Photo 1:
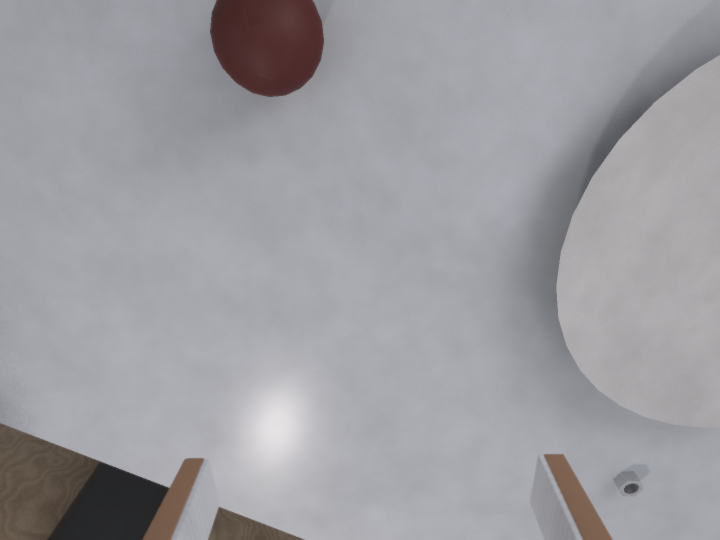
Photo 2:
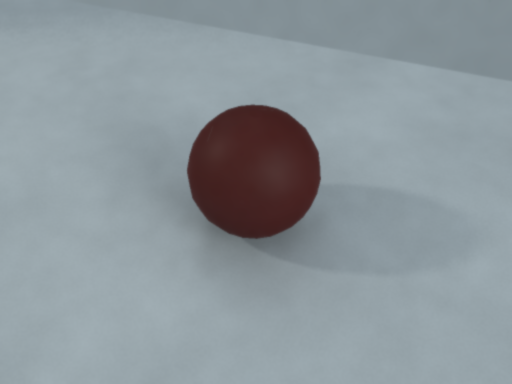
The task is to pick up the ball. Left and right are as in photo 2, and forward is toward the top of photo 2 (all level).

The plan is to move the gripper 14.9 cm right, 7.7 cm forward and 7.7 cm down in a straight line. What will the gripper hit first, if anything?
Nothing
